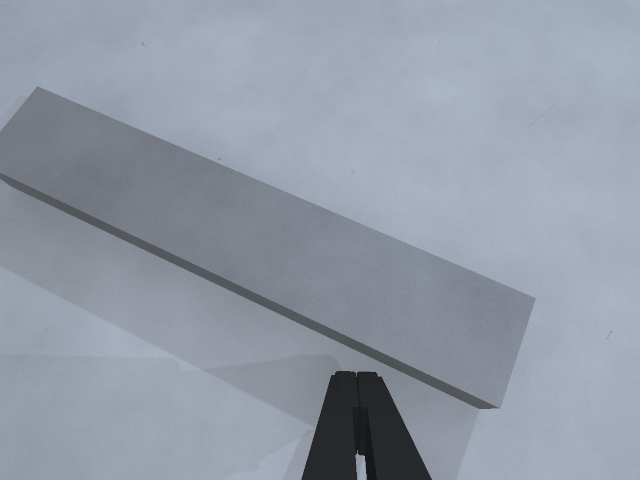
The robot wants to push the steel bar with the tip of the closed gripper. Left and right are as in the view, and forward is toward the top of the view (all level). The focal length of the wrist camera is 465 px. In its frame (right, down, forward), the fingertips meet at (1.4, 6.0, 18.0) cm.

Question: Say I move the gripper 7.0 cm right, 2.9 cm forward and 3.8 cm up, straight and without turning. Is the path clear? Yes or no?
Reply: No

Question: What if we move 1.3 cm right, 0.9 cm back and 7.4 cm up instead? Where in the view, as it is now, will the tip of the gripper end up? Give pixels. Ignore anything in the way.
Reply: (428, 424)
